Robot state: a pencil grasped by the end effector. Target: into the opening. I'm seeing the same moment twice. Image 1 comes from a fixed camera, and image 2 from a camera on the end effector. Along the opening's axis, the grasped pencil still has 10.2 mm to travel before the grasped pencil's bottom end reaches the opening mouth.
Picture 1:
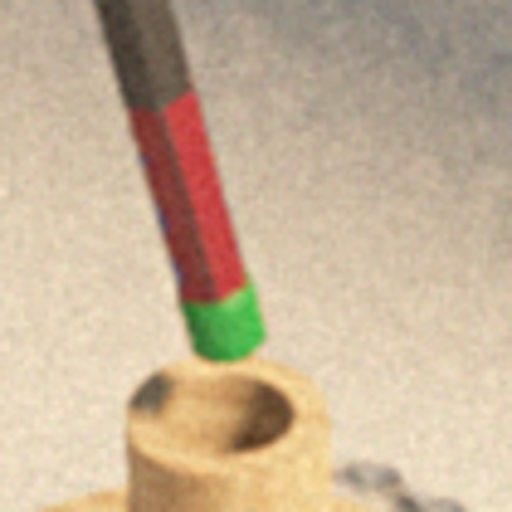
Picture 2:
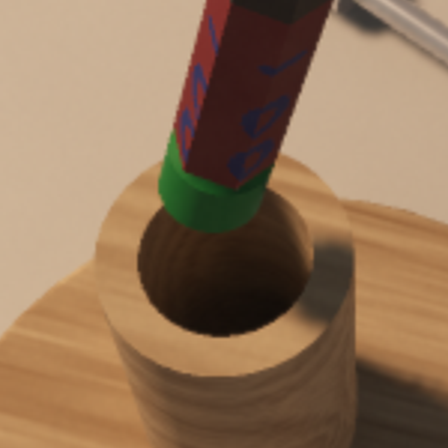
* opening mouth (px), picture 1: x=227, y=413
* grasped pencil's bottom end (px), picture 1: x=230, y=346
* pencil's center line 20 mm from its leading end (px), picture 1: x=188, y=197
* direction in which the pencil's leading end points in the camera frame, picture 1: [0.25, 0.84, 0.48]
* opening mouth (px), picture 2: x=226, y=256
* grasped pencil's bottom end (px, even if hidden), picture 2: x=209, y=193
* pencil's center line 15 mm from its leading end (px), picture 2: x=236, y=105
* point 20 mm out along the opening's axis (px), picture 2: x=210, y=165
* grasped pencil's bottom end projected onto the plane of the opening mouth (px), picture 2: x=217, y=238
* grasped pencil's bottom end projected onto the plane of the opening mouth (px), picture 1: x=232, y=424

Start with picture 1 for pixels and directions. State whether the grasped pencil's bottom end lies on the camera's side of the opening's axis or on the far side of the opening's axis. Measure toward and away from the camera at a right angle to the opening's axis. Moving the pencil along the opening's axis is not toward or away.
camera's side

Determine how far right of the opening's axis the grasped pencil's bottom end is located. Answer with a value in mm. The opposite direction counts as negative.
+0.5

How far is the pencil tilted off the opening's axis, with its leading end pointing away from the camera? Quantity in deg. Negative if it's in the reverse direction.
+3.0

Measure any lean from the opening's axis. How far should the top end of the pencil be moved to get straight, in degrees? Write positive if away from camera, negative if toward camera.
+3.0°
